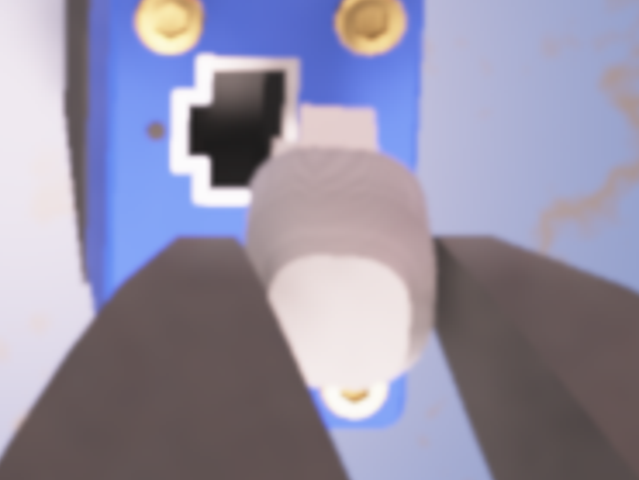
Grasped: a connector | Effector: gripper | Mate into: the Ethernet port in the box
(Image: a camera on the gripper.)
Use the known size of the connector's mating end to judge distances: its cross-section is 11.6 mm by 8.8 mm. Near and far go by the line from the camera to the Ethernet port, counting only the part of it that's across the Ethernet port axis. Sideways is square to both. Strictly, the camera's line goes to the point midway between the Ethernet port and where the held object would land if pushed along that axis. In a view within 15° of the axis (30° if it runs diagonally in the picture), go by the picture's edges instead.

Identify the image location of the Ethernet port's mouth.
[246, 130]
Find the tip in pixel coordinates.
[334, 167]
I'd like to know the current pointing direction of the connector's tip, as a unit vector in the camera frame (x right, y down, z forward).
[0.16, -0.20, 0.97]
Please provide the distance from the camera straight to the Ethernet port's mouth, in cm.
18.8 cm
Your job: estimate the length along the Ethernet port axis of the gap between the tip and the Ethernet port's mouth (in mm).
9.2
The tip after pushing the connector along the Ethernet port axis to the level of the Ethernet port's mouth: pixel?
[317, 134]
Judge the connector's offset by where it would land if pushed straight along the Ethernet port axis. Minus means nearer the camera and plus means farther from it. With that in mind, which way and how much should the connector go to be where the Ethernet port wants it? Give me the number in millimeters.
-3.1 mm
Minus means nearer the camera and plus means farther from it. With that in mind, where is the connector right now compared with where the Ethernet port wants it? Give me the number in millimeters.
+3.1 mm
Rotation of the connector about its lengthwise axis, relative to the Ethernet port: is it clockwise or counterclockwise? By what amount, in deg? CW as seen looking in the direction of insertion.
0°
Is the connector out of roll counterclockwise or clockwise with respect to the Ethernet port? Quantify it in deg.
0°
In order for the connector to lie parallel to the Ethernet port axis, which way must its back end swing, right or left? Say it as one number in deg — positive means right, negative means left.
9
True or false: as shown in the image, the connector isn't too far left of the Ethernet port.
True
